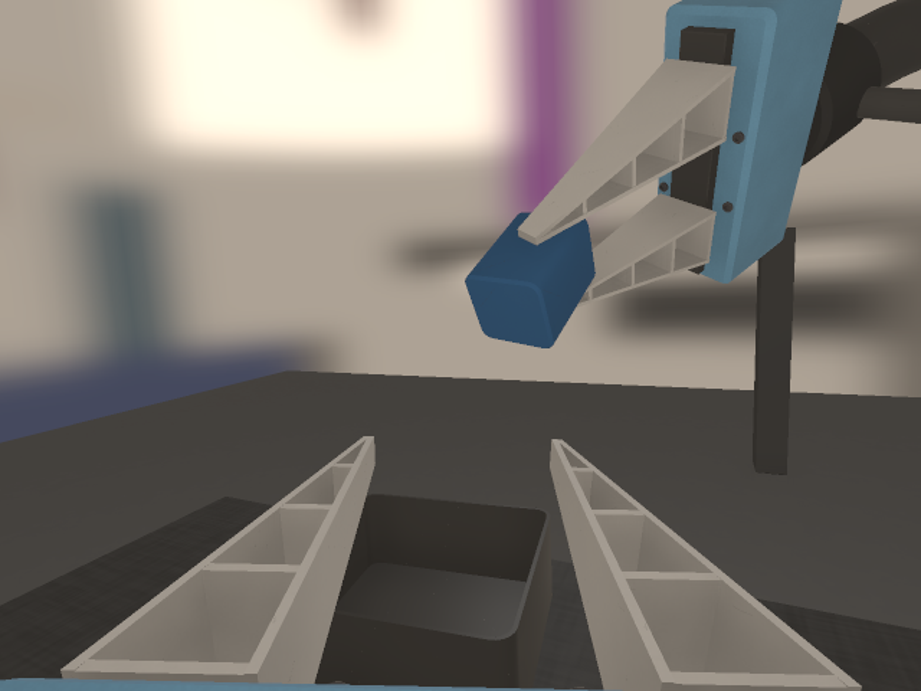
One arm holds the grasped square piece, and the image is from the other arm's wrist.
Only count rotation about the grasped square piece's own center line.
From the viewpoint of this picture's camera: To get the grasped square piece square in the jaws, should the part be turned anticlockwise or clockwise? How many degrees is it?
4° clockwise
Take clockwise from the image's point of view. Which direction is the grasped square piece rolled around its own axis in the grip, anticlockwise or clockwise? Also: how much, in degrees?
4° anticlockwise
